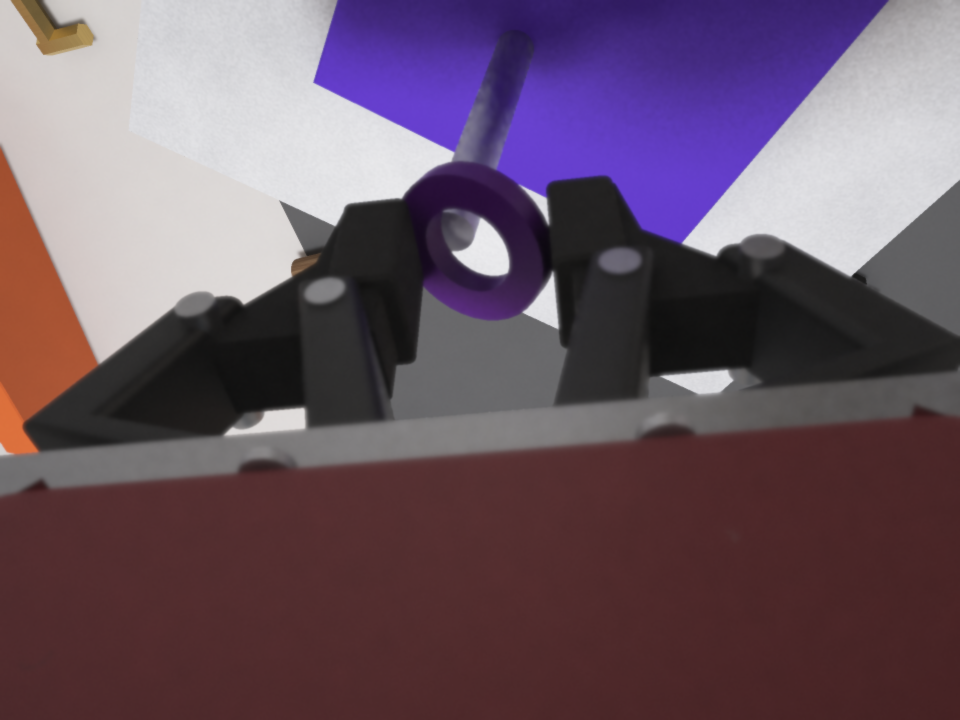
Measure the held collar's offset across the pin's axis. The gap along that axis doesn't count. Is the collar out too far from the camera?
No

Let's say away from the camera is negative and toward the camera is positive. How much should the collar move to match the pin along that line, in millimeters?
-4.8 mm

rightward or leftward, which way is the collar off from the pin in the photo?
rightward

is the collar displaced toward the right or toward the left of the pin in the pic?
toward the right

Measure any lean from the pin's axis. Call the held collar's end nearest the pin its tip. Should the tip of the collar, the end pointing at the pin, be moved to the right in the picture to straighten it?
No
